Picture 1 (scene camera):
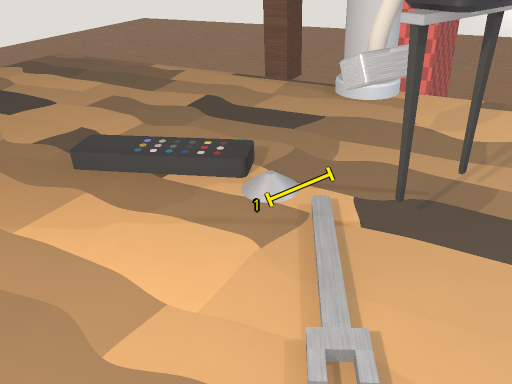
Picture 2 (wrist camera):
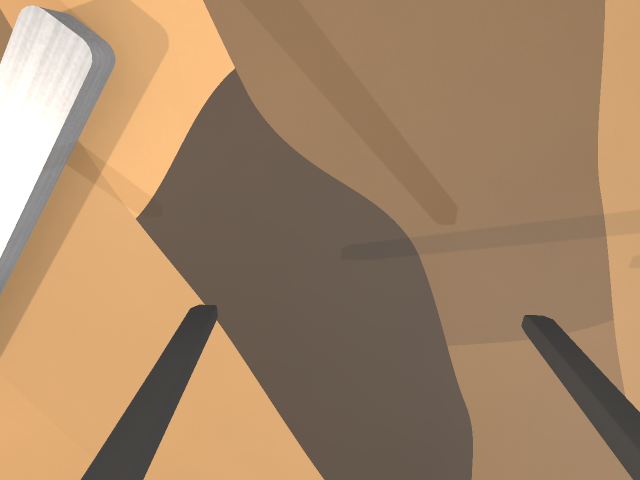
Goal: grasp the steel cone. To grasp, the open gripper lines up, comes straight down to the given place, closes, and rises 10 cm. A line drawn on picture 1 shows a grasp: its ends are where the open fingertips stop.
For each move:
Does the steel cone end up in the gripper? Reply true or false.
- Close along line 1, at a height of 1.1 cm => false
